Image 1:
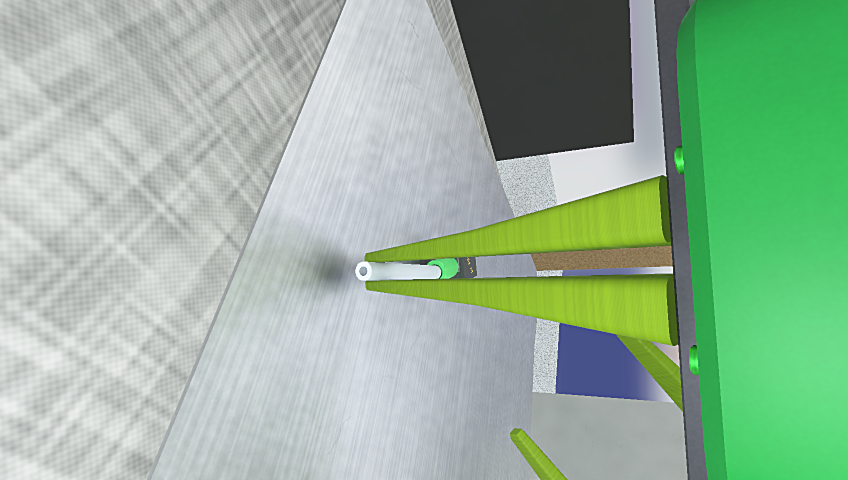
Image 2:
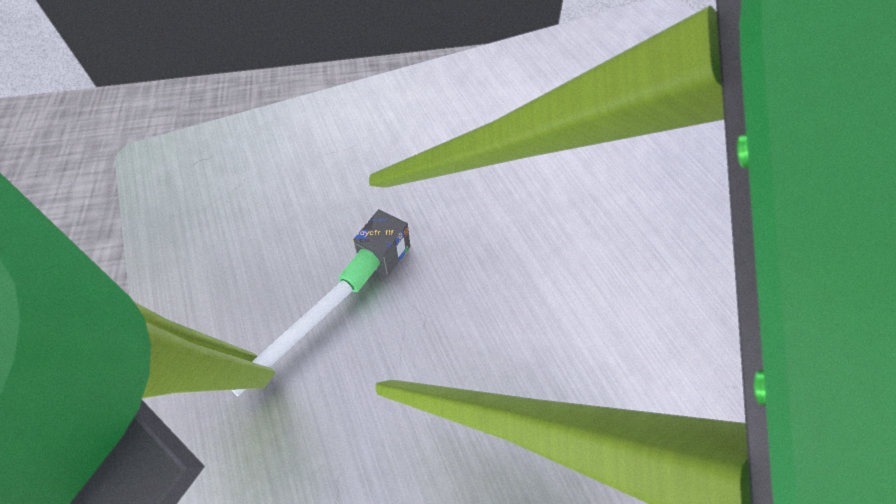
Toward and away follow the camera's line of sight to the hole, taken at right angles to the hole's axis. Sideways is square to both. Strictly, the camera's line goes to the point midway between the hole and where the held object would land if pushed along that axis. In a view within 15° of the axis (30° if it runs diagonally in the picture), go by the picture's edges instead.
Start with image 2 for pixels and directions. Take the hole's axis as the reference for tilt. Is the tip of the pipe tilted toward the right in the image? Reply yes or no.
yes
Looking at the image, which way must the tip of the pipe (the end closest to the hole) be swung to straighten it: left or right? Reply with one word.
left
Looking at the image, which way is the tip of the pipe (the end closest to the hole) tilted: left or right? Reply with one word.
right
